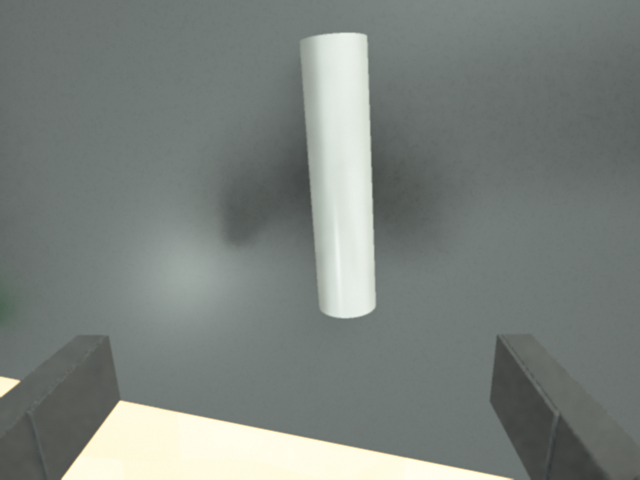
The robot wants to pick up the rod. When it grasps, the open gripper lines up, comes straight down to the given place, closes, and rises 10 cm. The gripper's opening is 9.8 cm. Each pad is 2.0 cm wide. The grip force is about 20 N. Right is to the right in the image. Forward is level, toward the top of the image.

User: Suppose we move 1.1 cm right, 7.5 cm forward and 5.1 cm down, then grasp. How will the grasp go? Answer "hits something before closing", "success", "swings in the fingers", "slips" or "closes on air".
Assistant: success

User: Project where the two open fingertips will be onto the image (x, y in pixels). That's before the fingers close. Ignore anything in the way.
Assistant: [194, 77] and [499, 69]

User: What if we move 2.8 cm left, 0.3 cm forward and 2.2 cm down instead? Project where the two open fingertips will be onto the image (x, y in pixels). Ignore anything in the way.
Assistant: [61, 317] and [375, 316]

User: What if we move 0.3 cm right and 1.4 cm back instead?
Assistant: [134, 412] and [499, 414]

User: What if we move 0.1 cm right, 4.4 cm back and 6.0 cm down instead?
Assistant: [200, 375] and [431, 375]

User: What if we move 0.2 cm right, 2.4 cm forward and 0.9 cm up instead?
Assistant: [88, 299] and [530, 296]
